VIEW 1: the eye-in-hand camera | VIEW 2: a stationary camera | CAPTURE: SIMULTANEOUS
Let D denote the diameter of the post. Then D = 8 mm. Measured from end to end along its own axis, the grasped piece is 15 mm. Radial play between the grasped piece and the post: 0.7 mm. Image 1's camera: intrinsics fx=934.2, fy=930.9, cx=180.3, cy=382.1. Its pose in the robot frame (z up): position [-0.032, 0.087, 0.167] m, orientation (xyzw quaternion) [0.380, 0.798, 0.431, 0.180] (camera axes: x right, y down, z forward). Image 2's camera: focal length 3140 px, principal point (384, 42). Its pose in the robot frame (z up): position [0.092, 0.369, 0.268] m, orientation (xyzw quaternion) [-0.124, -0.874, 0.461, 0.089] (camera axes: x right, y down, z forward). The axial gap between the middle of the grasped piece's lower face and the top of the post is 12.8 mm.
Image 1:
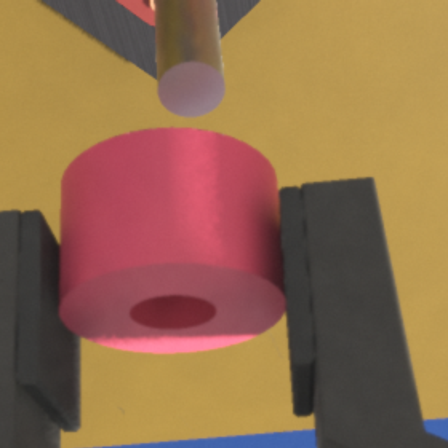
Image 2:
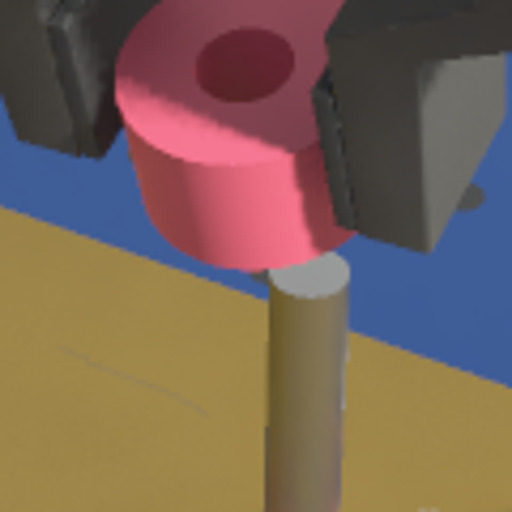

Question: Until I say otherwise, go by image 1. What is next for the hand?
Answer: Swing the grasped piece's tail end 15° nearer to the camera, pivoting on its leading end. Shift the grasped piece 0.3 cm to the right and 0.3 cm nearer to the camera. Then guide it straight on.
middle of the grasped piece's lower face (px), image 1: (169, 188)
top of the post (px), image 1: (191, 90)
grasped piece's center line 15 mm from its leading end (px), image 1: (172, 310)
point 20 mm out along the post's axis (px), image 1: (200, 212)
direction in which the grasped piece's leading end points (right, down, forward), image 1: [-0.03, -0.95, 0.32]
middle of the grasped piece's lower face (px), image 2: (267, 172)
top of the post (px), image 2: (309, 272)
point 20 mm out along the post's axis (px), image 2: (315, 106)
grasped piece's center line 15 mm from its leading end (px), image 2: (245, 67)
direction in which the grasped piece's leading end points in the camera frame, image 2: [0.11, 0.68, 0.73]
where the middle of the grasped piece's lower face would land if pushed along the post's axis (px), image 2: (265, 278)
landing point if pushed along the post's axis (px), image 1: (165, 113)
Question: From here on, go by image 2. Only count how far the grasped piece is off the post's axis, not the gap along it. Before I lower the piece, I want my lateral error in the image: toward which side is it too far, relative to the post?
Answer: The left.
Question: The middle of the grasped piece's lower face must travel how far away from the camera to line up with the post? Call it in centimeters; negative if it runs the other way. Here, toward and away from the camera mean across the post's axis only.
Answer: 0.1
